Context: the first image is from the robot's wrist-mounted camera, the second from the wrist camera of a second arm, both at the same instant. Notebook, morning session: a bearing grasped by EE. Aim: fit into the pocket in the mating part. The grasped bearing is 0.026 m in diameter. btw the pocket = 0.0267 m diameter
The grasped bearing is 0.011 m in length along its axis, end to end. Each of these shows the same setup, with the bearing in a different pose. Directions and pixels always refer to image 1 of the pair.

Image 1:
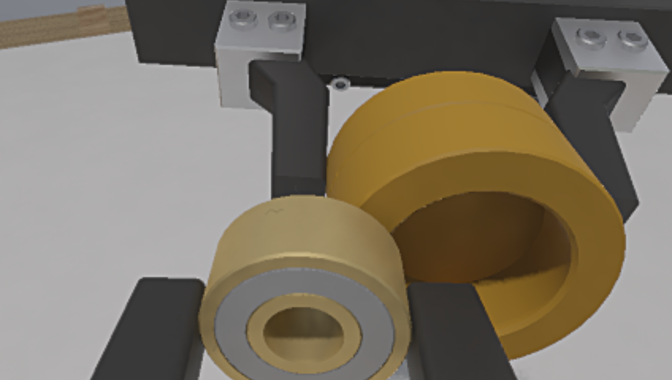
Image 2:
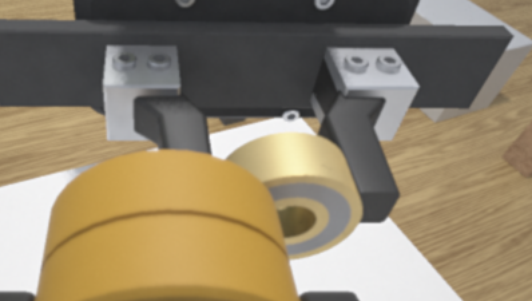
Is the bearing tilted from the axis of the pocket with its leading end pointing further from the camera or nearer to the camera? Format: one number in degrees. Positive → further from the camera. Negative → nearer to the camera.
1
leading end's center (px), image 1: (307, 271)
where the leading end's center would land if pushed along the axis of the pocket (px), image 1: (307, 266)

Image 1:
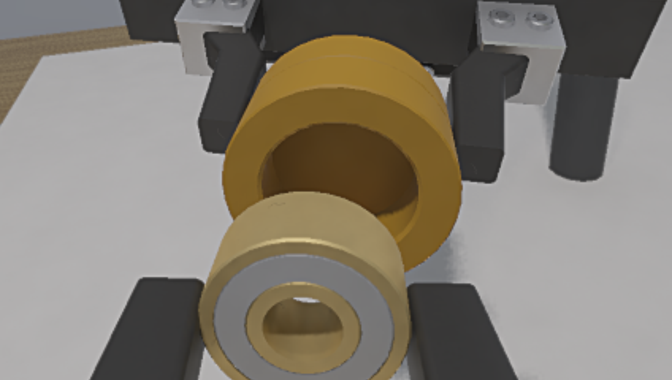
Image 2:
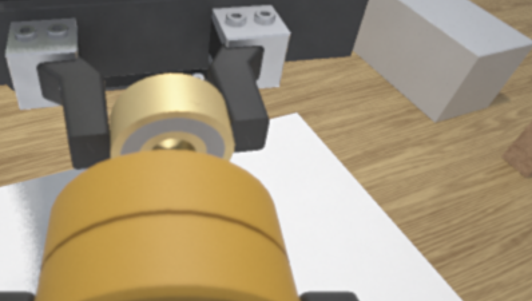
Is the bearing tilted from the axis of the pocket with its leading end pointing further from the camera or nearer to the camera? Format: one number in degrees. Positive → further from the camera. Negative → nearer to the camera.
6
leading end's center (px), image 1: (308, 273)
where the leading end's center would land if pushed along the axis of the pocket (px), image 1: (322, 193)

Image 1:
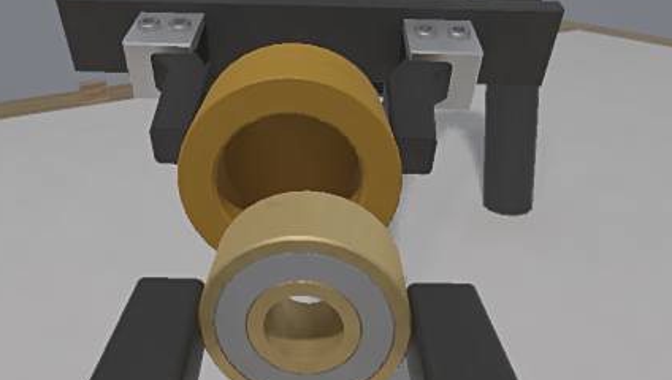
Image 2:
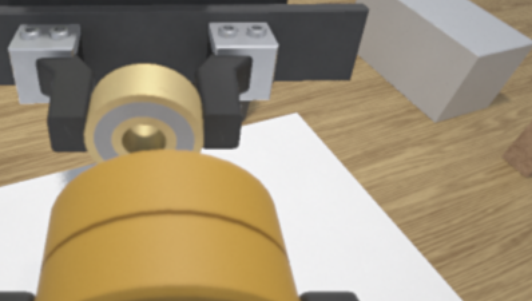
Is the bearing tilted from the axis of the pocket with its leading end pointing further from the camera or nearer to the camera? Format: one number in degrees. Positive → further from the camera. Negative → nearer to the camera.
0
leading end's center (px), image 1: (307, 273)
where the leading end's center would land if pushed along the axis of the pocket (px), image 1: (308, 189)
